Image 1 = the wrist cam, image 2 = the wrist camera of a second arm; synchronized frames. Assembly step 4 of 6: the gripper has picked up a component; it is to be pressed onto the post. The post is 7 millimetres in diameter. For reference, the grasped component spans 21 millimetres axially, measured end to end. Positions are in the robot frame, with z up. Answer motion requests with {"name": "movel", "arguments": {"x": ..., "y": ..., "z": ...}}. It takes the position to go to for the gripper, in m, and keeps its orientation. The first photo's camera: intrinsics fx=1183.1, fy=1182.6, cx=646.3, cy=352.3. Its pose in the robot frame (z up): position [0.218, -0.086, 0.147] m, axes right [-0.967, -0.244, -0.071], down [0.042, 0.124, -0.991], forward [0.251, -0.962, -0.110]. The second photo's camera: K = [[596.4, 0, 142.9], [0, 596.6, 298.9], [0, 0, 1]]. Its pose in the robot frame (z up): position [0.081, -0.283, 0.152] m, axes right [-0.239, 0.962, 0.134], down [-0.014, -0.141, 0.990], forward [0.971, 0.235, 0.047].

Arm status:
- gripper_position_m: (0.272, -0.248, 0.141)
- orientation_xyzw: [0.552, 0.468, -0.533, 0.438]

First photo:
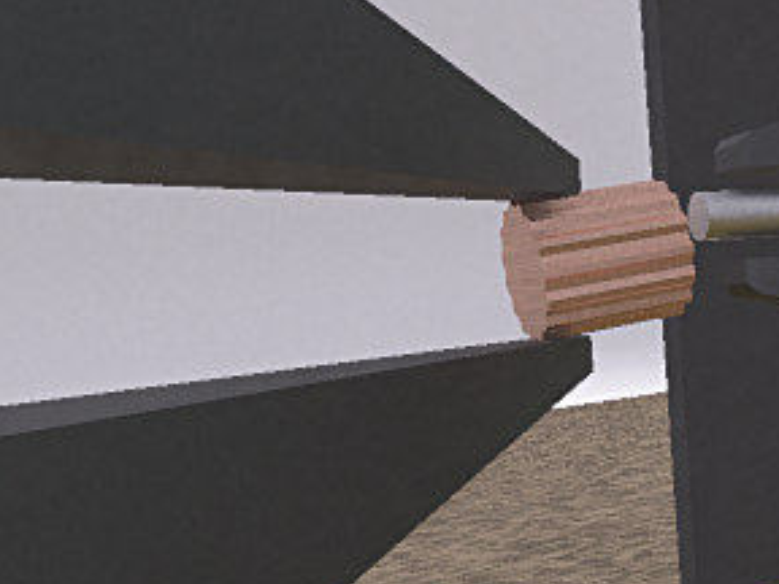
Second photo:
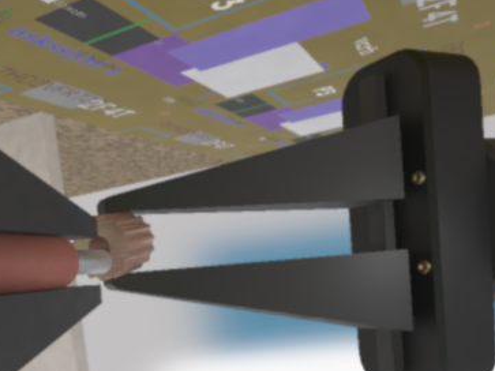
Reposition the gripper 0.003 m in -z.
{"name": "movel", "arguments": {"x": 0.272, "y": -0.248, "z": 0.138}}
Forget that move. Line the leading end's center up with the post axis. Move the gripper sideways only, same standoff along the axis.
{"name": "movel", "arguments": {"x": 0.270, "y": -0.246, "z": 0.145}}
